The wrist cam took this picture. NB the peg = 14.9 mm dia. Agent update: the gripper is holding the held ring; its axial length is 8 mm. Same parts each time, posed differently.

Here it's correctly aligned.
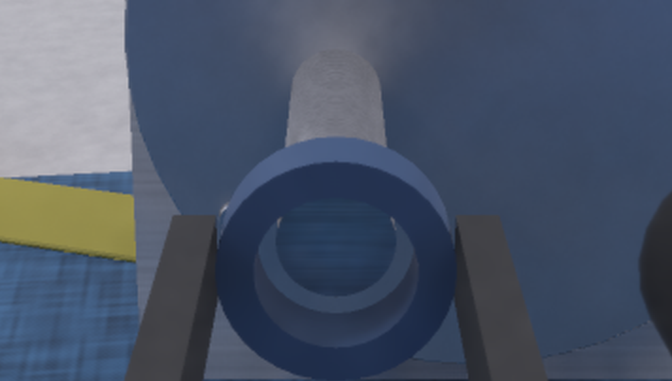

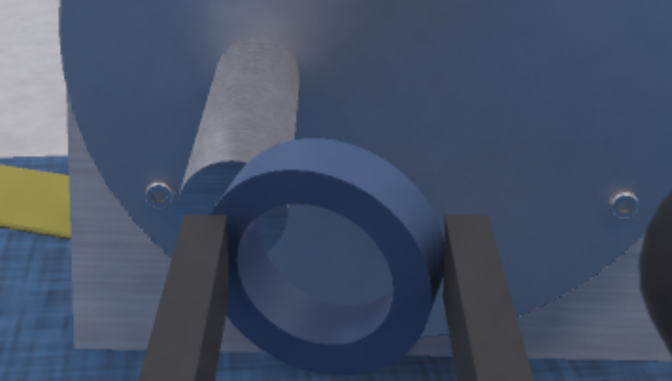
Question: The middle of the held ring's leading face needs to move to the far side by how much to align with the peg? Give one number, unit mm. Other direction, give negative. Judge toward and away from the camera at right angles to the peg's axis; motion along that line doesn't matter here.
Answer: 3.7
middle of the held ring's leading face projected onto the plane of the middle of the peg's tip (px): (333, 195)
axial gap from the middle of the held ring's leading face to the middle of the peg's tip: 12.0 mm

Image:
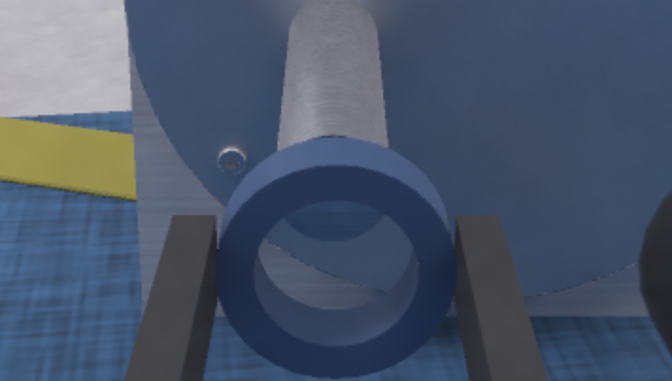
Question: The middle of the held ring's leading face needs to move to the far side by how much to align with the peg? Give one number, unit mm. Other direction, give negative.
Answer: -5.0
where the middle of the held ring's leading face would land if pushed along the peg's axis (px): (335, 224)
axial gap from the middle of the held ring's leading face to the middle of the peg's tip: 4.0 mm

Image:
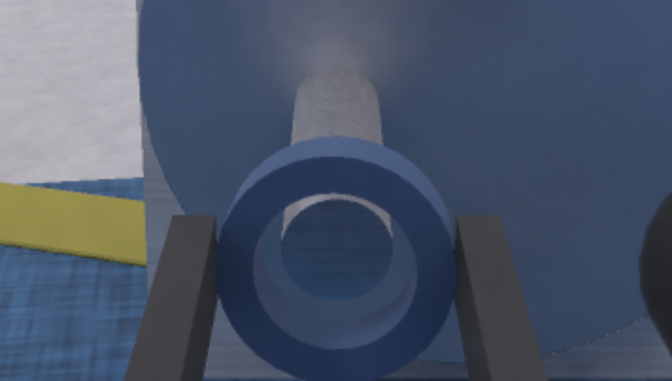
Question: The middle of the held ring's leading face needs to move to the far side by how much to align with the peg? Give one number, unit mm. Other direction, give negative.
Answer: 6.2
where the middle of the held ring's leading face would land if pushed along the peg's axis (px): (338, 208)
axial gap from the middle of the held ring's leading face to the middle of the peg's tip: 10.3 mm

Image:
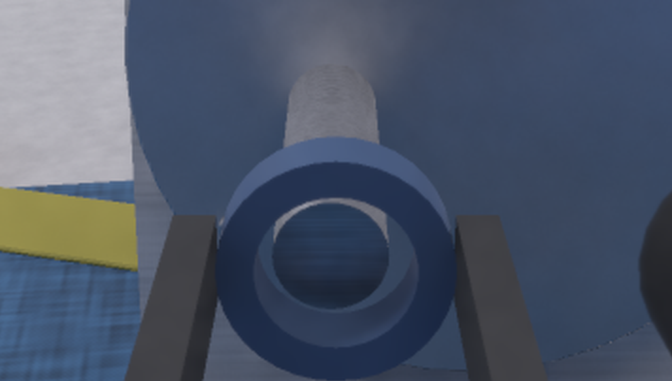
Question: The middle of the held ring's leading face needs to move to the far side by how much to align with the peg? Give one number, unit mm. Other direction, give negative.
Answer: 3.8
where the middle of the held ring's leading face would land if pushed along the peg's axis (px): (335, 228)
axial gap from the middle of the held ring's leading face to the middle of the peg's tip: 3.6 mm

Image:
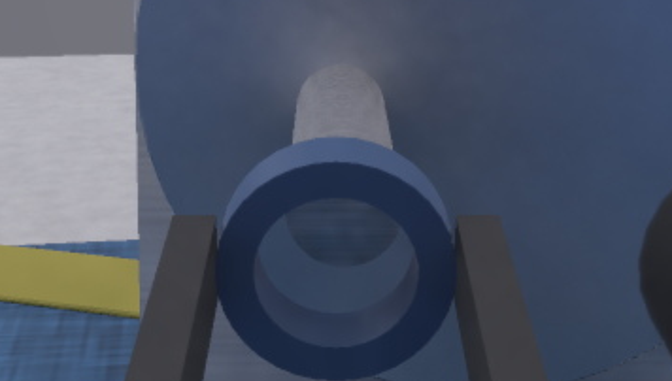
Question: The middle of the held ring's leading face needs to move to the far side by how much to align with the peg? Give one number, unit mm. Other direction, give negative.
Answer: -3.1
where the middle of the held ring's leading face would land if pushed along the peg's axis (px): (335, 233)
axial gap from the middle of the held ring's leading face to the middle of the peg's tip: 3.2 mm

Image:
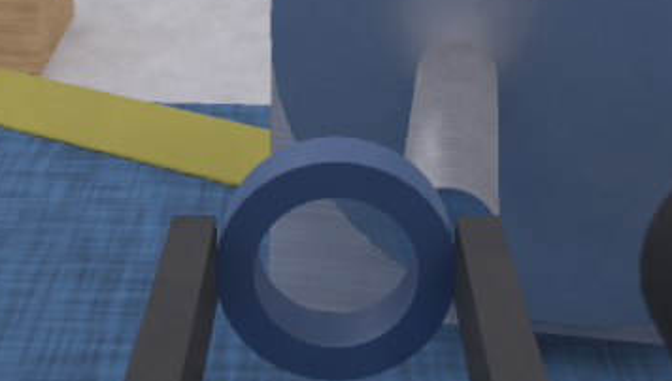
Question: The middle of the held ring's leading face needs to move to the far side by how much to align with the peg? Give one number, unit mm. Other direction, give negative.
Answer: 9.5
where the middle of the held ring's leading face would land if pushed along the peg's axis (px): (354, 159)
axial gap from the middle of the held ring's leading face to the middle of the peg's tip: 21.0 mm
